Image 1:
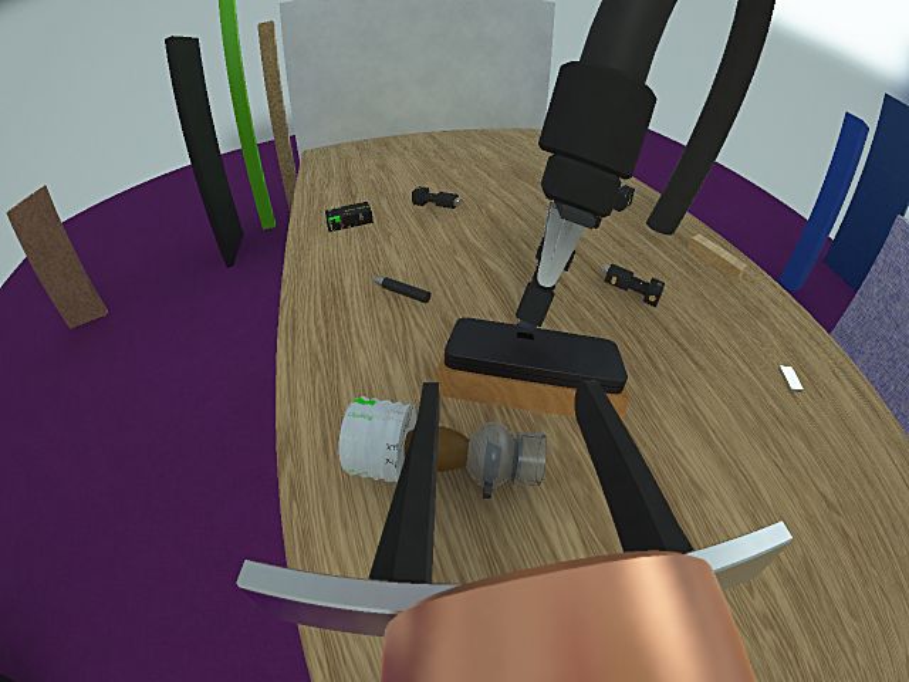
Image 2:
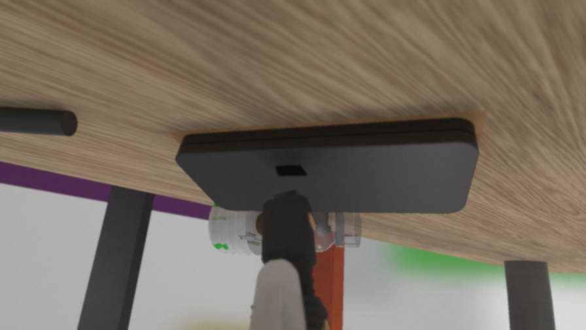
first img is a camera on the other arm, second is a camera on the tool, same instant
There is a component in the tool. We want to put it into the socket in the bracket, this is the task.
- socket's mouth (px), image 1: (525, 335)
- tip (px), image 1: (525, 326)
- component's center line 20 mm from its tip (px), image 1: (536, 300)
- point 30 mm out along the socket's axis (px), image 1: (531, 297)
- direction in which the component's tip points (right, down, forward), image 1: [-0.31, 0.87, 0.40]
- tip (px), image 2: (287, 197)
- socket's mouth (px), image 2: (290, 171)
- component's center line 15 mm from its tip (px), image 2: (288, 227)
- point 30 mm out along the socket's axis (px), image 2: (278, 238)
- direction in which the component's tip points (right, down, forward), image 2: [-0.04, -0.71, 0.70]
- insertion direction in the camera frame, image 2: [0.14, -0.83, 0.54]
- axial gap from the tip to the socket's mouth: 10 mm
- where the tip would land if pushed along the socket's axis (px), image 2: (290, 177)
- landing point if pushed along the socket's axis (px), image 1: (523, 339)

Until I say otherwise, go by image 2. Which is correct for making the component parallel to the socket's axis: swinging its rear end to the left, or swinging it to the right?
left

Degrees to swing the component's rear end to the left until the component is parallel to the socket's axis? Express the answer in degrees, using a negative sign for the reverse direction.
9

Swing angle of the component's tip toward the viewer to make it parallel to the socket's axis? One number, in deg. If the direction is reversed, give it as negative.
13

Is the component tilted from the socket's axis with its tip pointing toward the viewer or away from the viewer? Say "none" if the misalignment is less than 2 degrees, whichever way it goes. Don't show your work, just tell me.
away

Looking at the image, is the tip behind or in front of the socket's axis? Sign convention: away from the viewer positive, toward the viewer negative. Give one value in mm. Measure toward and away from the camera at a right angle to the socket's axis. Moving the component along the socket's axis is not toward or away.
6

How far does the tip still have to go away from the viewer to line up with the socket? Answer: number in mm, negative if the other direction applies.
-6
